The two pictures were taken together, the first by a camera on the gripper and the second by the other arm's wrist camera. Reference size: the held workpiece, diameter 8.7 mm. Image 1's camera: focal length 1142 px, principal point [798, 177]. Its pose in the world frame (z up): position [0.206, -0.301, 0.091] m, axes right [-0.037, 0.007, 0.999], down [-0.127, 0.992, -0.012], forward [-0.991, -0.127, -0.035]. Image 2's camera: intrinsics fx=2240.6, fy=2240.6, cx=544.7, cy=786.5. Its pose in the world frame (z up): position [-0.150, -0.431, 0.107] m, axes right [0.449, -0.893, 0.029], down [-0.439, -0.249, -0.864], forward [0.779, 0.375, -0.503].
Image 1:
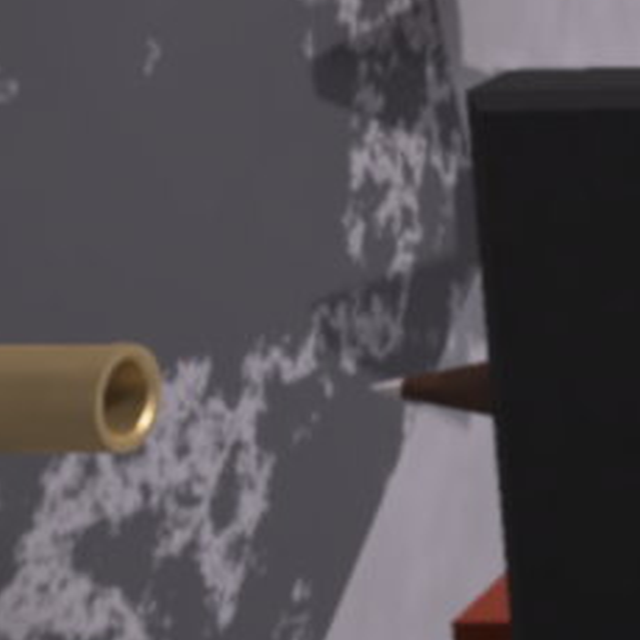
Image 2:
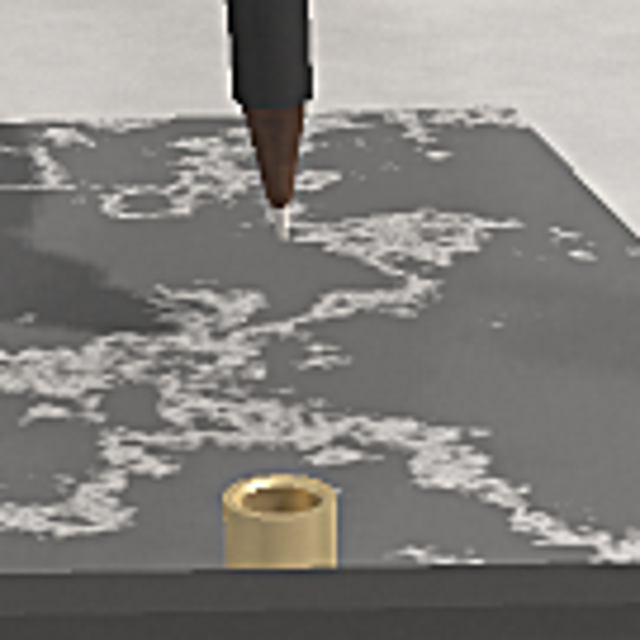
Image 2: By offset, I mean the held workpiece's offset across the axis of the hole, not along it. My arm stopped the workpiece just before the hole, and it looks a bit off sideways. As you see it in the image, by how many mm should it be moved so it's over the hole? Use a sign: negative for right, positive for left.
+1.2 mm
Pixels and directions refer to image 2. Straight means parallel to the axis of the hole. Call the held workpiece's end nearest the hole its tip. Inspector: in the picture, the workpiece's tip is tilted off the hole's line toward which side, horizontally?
Right
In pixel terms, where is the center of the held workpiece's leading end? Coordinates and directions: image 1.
[371, 389]
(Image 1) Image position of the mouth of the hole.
[130, 398]
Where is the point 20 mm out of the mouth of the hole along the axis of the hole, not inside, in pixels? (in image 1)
[284, 397]
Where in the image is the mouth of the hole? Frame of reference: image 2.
[279, 496]
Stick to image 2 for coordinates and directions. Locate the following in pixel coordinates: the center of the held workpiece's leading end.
[282, 238]
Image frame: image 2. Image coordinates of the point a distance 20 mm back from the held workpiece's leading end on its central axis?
[271, 59]
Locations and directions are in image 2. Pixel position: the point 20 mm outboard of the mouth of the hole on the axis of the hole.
[274, 336]
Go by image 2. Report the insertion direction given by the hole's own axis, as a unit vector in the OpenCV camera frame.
[-0.03, 0.86, 0.50]
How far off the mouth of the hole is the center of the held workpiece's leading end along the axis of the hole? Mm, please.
31.4 mm
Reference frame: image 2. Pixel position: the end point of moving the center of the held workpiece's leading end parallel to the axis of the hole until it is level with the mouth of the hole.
[289, 495]
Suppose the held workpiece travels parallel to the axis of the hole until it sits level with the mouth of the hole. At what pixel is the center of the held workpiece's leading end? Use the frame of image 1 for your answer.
[127, 390]
